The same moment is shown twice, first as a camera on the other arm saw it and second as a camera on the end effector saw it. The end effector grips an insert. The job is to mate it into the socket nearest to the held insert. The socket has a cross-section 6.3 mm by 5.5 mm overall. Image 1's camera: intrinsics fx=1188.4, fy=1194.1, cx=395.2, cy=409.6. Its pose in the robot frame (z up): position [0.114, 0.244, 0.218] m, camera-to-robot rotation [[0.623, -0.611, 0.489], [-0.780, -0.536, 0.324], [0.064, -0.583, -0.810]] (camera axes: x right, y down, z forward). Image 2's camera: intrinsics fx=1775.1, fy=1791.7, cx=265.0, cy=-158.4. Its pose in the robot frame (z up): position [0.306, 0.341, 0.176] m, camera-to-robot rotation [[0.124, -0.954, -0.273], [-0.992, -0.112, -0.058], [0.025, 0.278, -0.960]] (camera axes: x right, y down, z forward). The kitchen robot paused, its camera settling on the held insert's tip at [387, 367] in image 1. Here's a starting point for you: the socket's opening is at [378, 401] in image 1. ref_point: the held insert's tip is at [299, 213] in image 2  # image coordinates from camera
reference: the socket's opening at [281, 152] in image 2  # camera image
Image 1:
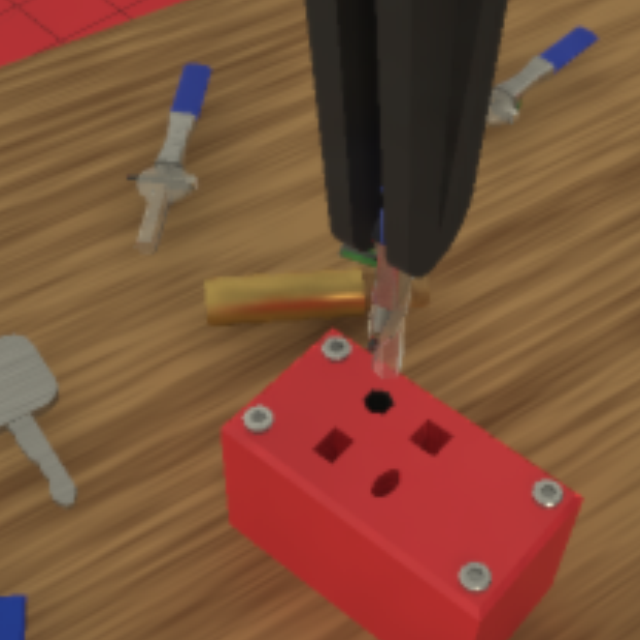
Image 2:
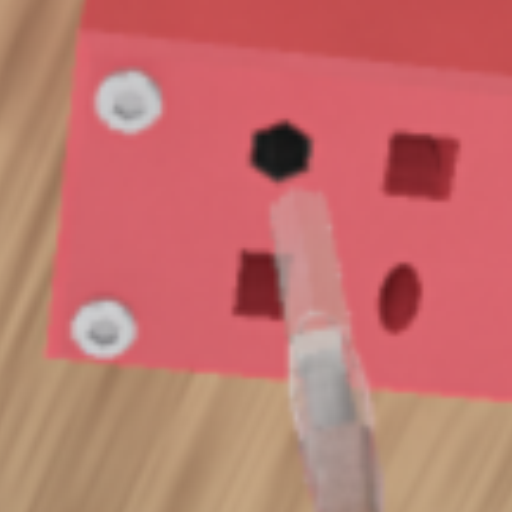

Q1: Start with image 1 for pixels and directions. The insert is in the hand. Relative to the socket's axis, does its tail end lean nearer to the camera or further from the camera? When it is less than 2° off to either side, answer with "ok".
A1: nearer
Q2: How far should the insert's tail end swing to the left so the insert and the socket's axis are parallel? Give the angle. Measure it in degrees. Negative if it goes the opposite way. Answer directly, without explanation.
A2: -1.4
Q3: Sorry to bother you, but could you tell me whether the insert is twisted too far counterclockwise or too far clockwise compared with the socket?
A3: Counterclockwise
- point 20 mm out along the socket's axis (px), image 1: [384, 339]
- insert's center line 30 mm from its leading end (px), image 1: [391, 287]
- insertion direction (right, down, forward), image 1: [-0.06, 0.58, 0.81]
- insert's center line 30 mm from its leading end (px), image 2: [342, 470]
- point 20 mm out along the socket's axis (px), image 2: [288, 258]
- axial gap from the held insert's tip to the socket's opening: 12 mm
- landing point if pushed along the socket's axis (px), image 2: [294, 151]
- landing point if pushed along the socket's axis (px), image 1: [384, 404]
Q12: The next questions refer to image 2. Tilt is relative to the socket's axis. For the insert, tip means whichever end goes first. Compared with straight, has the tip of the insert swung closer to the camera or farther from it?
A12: closer
